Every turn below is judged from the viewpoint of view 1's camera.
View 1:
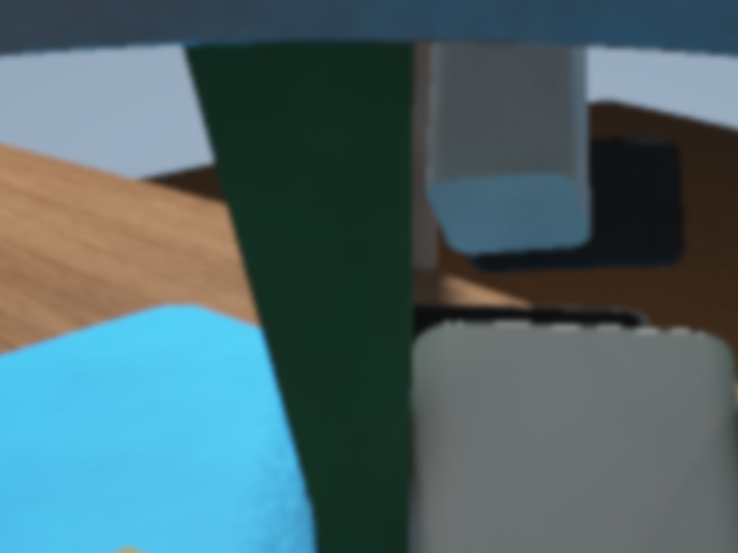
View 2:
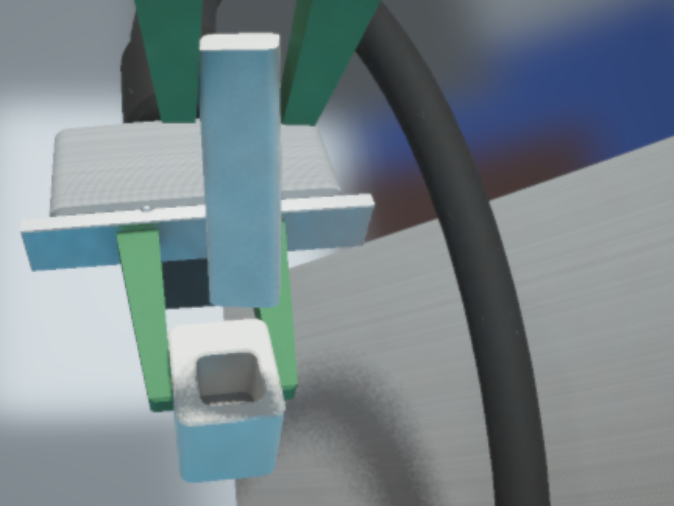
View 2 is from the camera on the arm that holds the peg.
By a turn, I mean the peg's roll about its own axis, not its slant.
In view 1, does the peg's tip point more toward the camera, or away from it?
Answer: toward
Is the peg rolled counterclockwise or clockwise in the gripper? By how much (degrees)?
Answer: counterclockwise, 10°
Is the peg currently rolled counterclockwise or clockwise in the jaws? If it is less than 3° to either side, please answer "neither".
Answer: counterclockwise
